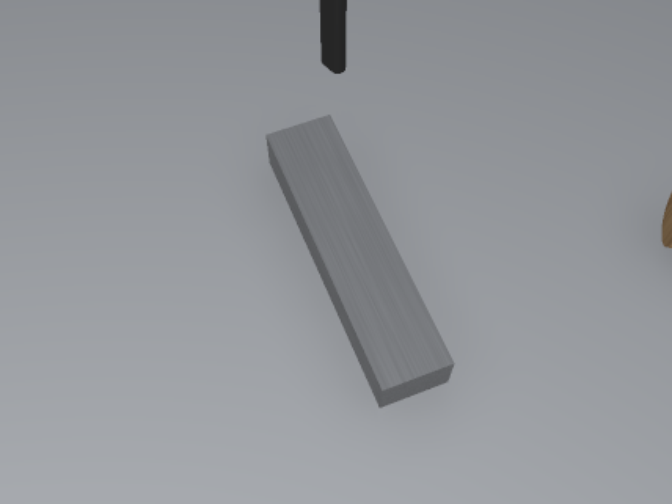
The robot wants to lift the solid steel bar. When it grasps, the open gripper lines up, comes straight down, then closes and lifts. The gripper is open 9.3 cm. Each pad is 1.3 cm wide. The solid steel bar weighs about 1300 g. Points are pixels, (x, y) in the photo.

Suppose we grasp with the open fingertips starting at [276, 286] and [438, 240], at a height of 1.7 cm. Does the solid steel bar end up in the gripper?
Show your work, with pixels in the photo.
Way in: clear.
The fingers overlap it by 0.9 cm from their tips.
They meet a corner or a slope.
That's too steep for friction to hold.
Answer: No.
